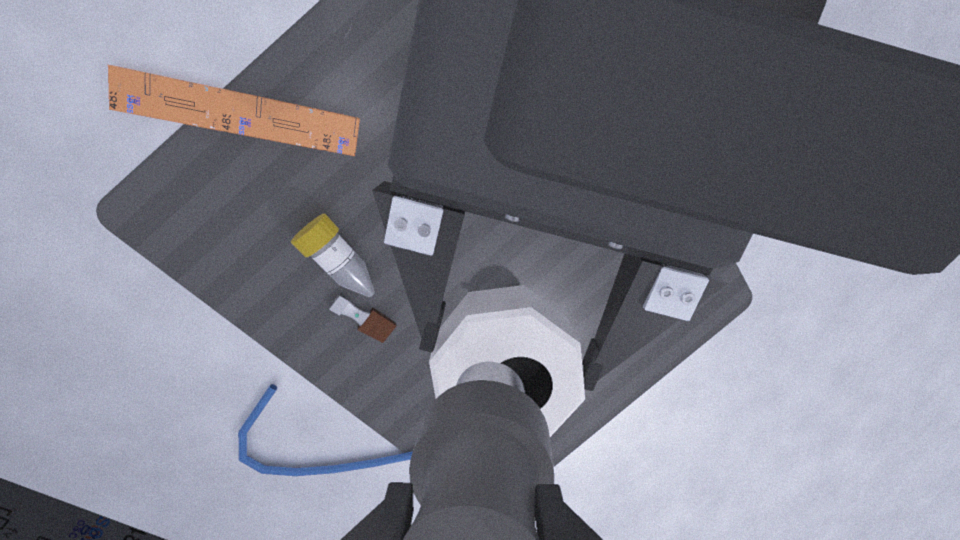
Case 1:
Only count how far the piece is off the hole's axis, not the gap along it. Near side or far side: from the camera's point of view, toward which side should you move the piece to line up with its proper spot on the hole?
Far side

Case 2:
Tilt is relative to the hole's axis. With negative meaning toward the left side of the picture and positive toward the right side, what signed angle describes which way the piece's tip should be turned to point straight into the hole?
-4.4°

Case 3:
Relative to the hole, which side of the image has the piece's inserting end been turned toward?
Right

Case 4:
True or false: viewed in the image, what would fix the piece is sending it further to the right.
True

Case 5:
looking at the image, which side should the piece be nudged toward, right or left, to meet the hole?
right

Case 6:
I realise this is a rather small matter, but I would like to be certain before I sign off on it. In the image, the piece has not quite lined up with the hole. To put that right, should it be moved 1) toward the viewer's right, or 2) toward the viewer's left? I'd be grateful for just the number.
1
